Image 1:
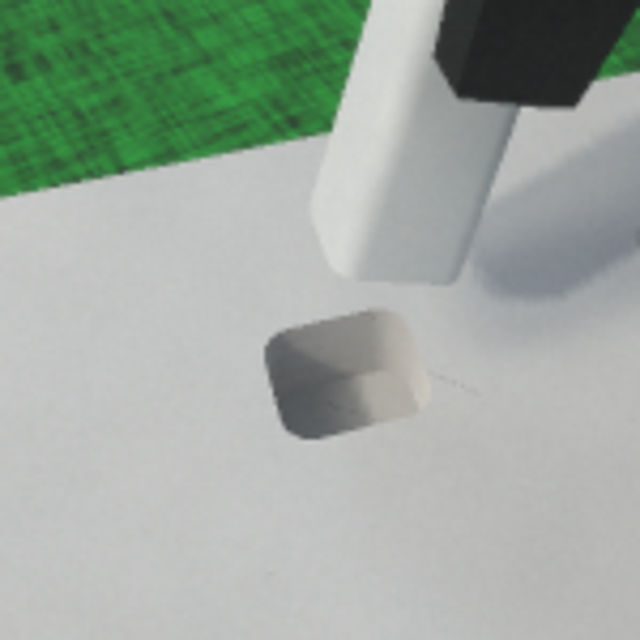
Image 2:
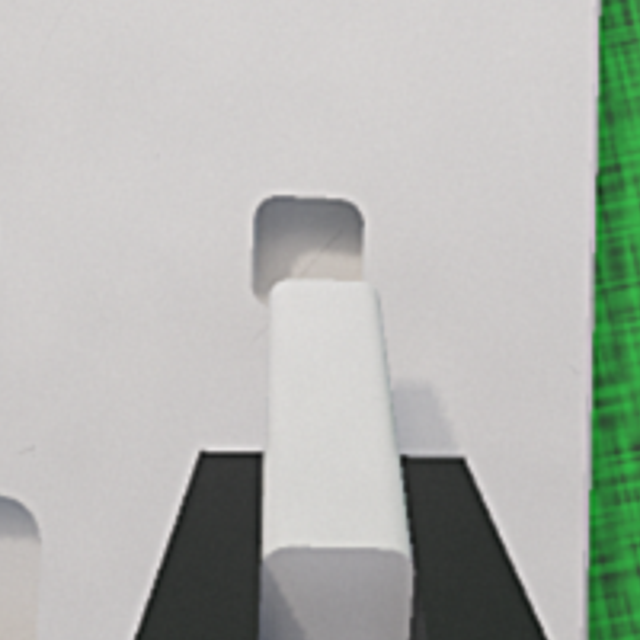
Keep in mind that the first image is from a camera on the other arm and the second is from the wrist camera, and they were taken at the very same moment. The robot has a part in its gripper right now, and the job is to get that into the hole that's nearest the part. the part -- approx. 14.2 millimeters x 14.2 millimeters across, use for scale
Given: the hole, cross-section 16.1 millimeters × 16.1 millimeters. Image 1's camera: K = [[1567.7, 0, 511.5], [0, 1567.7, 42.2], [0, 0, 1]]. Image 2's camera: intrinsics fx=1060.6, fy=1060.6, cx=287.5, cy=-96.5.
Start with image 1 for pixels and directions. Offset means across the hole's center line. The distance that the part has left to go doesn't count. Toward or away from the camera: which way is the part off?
Away from the camera
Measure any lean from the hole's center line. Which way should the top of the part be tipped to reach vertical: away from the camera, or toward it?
toward
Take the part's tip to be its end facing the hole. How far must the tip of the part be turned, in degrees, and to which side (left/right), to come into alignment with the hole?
18 degrees, right
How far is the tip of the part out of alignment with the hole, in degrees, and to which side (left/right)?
18 degrees, left
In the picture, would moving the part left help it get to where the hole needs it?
Yes
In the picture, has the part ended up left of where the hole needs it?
No
